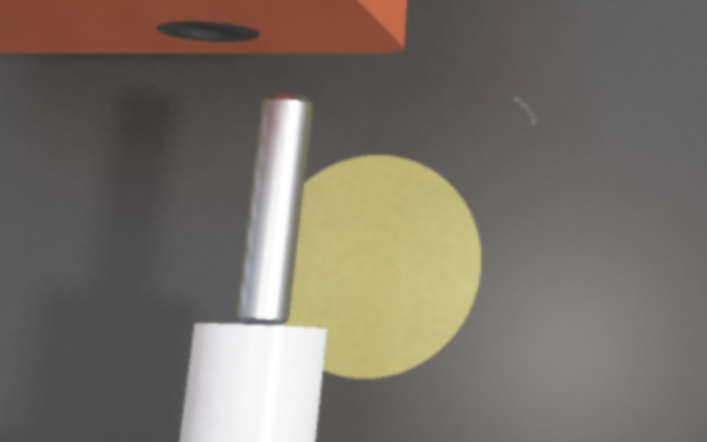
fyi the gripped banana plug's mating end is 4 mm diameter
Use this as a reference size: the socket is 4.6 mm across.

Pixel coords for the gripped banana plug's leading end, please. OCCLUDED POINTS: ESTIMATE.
[288, 96]

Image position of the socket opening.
[208, 31]

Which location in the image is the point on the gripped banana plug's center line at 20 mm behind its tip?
[258, 353]

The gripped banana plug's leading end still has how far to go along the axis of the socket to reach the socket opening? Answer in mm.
3.7 mm

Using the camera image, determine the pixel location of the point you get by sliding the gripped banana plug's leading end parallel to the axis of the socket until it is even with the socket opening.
[292, 52]

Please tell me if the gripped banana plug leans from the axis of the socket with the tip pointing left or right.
right

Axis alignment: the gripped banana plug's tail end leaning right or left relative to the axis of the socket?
left

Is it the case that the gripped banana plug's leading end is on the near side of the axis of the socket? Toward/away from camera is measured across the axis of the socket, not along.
no

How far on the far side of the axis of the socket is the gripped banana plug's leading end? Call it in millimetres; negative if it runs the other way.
6.3

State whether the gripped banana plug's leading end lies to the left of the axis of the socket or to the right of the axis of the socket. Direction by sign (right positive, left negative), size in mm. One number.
6.4

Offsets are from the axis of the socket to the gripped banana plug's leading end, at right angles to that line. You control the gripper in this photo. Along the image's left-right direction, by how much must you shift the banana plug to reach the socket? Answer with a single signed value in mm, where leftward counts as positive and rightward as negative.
+6.4 mm

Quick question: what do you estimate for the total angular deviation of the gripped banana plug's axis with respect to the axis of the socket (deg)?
2.2°
